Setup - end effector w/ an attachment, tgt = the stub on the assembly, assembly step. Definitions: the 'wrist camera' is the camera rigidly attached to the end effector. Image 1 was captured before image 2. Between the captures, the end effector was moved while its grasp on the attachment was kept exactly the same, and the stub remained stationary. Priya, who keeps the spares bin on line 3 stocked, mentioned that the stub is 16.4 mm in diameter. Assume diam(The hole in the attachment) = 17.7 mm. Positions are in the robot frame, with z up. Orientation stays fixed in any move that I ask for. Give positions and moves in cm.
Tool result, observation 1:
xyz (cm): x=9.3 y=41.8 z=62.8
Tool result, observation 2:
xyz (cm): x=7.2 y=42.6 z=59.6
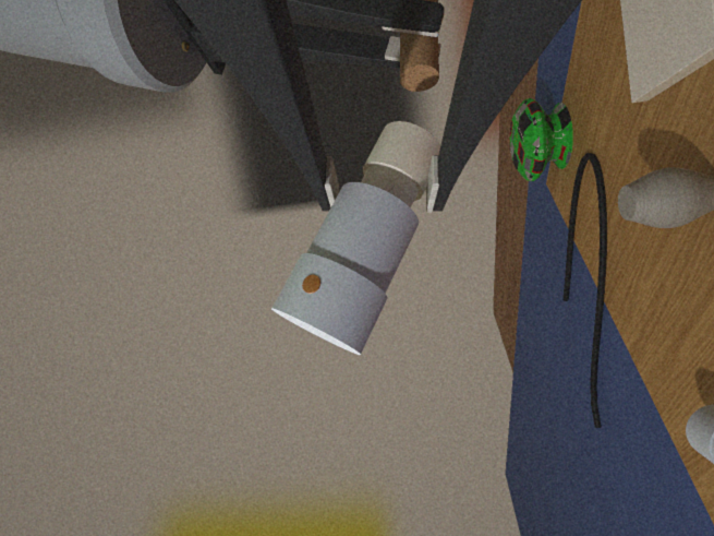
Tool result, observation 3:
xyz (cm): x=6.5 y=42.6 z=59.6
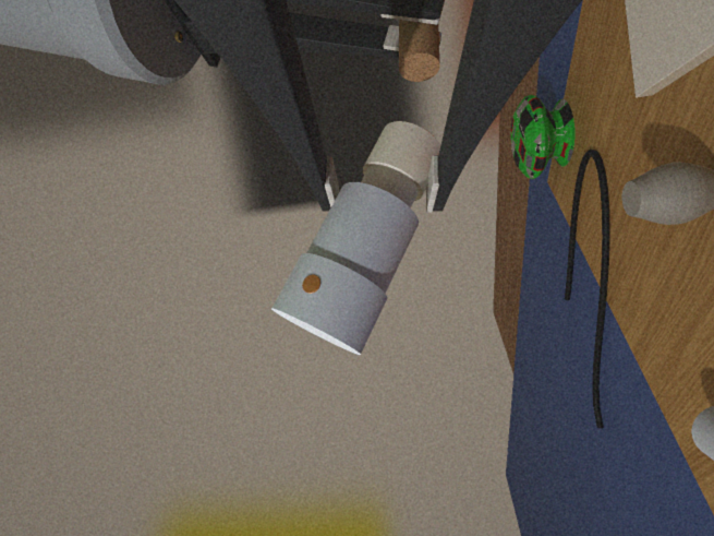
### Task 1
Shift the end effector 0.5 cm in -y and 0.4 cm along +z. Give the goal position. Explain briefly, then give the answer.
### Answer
Now at x=6.5 y=42.6 z=59.6
Move by x=0.0 y=-0.5 z=0.4
x: 6.5 + 0.0 = 6.5
y: 42.6 - 0.5 = 42.1
z: 59.6 + 0.4 = 60.0
Answer: x=6.5 y=42.1 z=60.0
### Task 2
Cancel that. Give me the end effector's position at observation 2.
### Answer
x=7.2 y=42.6 z=59.6
